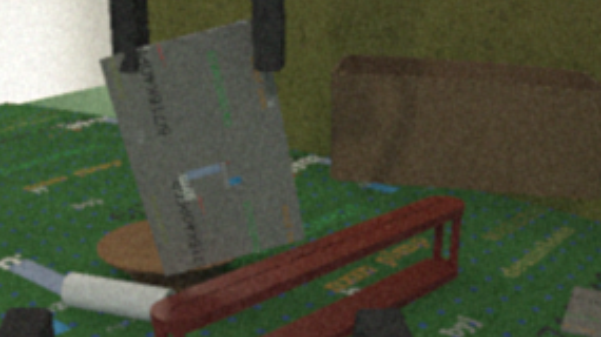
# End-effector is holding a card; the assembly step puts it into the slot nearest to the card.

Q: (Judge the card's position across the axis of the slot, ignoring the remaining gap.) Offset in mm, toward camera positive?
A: -4.9 mm
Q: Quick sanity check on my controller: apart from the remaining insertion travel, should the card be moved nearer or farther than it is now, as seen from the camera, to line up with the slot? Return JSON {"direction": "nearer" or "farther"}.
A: {"direction": "nearer"}
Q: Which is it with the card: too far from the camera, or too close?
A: Too far from the camera, 4.9 mm.
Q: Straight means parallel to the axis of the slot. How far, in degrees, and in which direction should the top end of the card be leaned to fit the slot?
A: 11° to the right
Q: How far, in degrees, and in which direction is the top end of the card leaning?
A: 11° to the left
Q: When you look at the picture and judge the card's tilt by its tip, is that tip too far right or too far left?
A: The tip is too far right.
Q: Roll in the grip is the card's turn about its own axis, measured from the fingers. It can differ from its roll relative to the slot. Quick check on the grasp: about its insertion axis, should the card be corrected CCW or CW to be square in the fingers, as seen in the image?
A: CW
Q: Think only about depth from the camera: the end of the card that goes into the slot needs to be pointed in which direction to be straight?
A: Toward the camera
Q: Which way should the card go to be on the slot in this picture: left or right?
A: left
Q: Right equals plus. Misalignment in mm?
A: 2.7 mm
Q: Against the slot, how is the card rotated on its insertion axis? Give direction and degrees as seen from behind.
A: Clockwise 34°
